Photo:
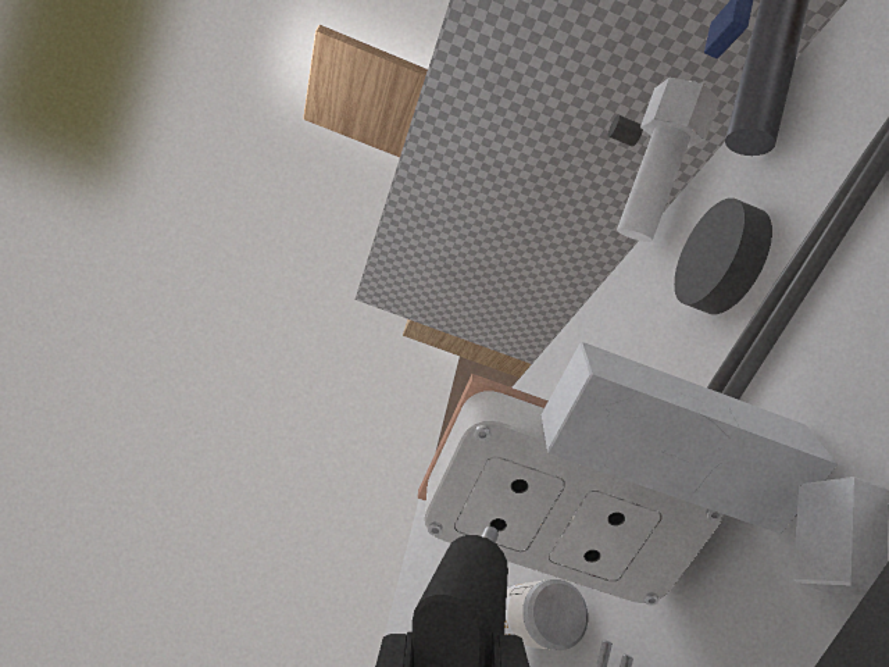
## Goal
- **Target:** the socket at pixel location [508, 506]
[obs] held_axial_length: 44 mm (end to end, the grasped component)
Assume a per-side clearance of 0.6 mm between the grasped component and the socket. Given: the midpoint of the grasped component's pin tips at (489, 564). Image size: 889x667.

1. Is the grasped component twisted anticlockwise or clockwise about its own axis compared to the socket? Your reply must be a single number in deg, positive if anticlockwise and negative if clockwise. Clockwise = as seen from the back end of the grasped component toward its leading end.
+21

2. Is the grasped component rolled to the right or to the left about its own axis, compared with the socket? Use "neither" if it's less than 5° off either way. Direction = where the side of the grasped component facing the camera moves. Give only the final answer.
Left

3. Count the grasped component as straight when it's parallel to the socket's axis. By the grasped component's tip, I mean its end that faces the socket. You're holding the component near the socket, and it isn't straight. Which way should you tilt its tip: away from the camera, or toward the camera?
toward

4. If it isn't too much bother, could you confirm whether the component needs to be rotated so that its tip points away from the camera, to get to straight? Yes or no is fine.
No

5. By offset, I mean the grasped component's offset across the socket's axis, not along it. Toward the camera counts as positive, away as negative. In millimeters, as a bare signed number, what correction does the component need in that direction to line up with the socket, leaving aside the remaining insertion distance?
-19

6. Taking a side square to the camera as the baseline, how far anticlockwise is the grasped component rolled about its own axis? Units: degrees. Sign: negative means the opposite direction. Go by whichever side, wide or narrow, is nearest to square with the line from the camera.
+17

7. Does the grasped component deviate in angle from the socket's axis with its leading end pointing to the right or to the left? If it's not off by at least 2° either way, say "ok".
Right

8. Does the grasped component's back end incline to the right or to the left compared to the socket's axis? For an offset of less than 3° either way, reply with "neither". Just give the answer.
Left

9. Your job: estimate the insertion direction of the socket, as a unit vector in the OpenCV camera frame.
[0.04, -0.43, 0.90]

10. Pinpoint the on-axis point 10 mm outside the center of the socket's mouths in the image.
(510, 525)

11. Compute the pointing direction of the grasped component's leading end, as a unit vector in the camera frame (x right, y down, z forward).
[0.28, -0.20, 0.94]

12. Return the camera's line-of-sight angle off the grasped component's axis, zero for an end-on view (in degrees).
34

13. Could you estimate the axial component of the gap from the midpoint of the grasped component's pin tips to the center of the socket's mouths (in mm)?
46

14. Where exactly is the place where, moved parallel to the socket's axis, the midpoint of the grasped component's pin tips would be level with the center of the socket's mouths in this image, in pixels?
(486, 463)

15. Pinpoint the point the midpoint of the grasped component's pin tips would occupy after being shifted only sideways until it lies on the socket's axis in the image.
(516, 612)
